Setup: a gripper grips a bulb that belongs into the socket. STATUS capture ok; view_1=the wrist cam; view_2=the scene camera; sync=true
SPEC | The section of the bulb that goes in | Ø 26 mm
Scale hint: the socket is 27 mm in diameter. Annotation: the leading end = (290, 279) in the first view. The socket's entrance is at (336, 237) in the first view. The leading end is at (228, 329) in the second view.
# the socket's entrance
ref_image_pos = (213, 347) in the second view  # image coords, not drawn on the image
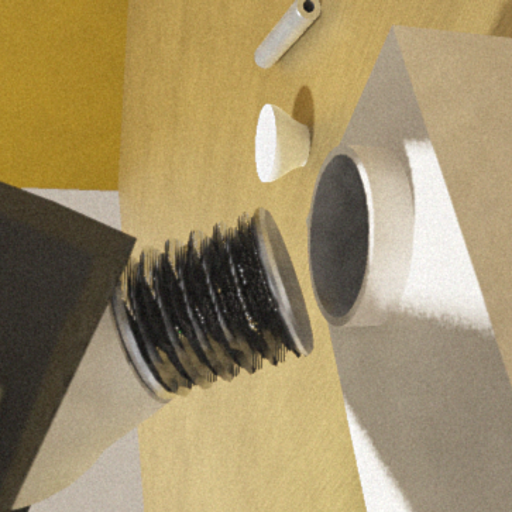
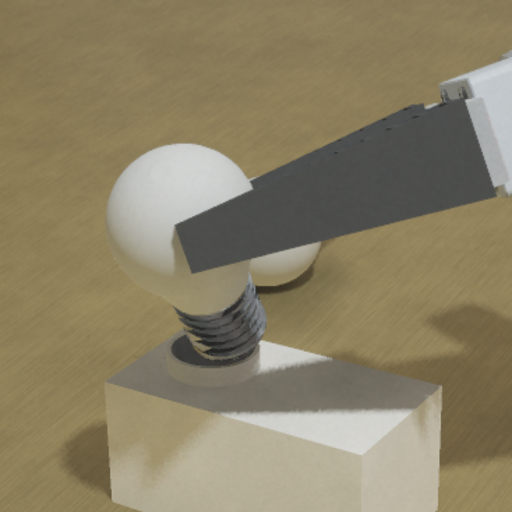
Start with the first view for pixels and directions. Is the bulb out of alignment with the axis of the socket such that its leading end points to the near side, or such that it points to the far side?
near side
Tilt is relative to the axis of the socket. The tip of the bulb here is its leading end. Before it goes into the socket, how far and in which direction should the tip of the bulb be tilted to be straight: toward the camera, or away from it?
24° away from the camera
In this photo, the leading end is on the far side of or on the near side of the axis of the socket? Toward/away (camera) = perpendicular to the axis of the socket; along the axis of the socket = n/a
near side
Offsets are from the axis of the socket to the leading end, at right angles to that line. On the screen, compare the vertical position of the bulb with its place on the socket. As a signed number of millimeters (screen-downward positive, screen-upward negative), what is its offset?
+7.0 mm
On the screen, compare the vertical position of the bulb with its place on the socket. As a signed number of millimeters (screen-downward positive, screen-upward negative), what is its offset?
+7.0 mm
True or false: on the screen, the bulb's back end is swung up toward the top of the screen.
False
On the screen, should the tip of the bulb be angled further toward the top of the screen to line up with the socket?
No
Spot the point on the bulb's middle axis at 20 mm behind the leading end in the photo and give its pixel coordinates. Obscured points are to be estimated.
(176, 318)
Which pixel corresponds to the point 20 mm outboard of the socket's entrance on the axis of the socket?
(219, 235)
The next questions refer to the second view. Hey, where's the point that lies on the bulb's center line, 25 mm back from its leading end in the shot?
(208, 282)
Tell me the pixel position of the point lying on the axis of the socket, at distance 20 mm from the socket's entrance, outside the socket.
(211, 290)
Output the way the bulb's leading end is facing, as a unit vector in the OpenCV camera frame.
[0.33, 0.54, 0.78]
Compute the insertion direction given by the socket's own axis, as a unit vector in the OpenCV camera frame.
[0.08, 0.88, 0.47]
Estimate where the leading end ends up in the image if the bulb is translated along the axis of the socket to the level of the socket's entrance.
(228, 354)
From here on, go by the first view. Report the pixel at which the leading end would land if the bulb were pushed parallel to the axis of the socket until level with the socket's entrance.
(341, 279)
